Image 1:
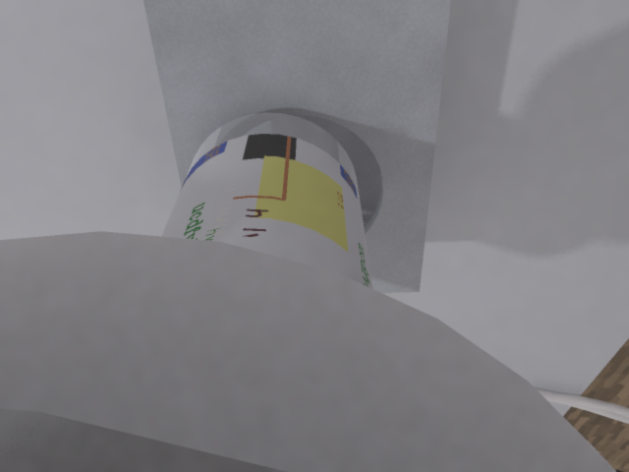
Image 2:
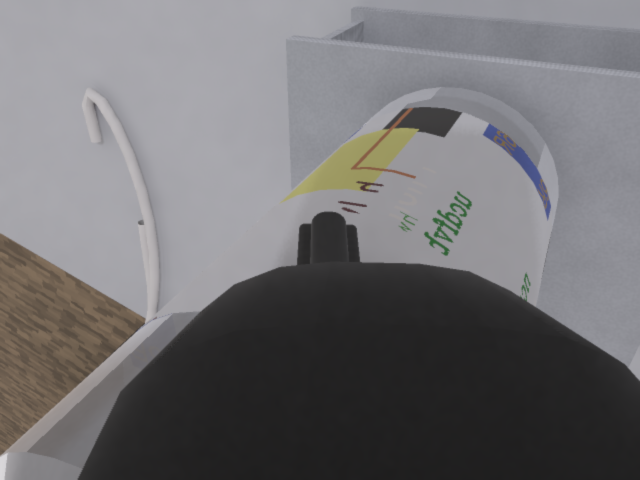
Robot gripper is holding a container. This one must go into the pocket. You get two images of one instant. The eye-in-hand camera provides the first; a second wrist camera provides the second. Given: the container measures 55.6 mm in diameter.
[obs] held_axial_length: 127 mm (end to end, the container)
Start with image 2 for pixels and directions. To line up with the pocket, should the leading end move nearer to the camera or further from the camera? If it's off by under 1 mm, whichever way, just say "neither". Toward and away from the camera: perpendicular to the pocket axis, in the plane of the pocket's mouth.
Further
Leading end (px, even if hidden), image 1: [274, 189]
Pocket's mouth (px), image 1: [301, 194]
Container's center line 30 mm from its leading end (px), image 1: [267, 242]
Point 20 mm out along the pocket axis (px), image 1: [299, 225]
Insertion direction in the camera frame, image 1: [0.00, -0.56, 0.83]
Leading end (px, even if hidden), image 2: [447, 187]
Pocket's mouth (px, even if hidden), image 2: [430, 202]
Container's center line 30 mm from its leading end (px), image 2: [414, 243]
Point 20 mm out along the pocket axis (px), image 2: [410, 236]
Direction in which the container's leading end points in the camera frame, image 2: [0.44, -0.51, 0.74]
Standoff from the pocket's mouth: 5.5 mm
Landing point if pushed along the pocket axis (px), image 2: [452, 178]
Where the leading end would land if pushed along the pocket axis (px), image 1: [275, 181]
